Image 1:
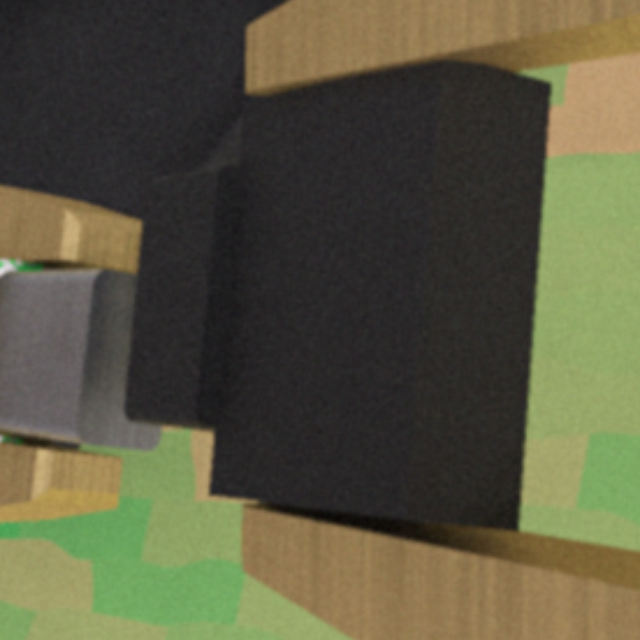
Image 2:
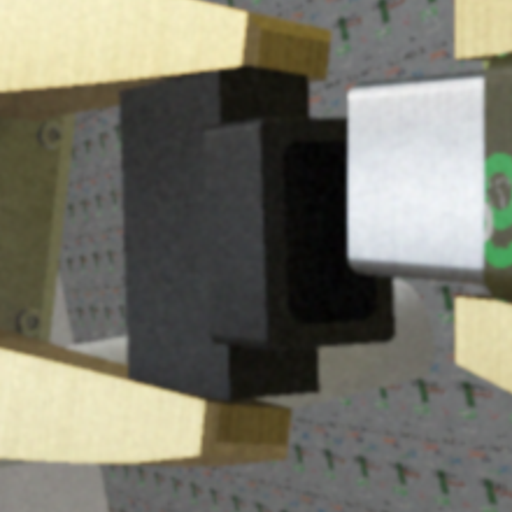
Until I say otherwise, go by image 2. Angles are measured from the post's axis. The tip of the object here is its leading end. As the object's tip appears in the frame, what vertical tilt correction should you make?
Tip tilted down

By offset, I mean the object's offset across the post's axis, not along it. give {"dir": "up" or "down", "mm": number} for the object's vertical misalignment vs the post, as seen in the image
{"dir": "down", "mm": 5.5}
